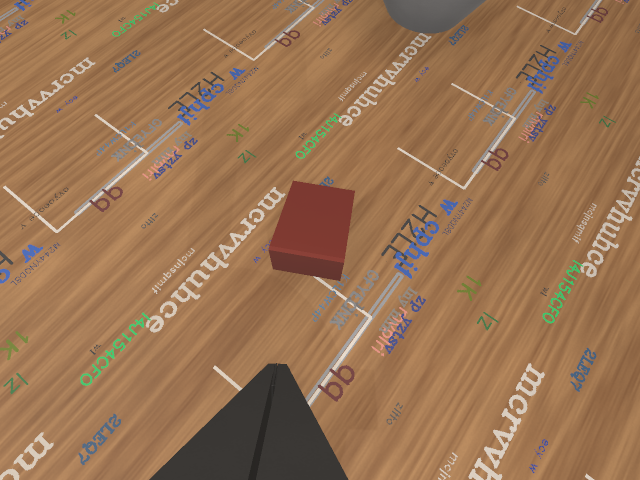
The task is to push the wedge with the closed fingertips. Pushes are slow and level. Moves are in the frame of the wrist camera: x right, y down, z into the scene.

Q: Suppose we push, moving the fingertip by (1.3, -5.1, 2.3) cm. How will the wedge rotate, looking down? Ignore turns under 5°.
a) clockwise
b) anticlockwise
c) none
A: c

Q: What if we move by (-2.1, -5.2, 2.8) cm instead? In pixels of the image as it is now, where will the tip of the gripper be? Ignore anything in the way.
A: (240, 249)

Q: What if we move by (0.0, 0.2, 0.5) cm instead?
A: (278, 373)

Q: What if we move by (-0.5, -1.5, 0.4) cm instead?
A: (267, 335)
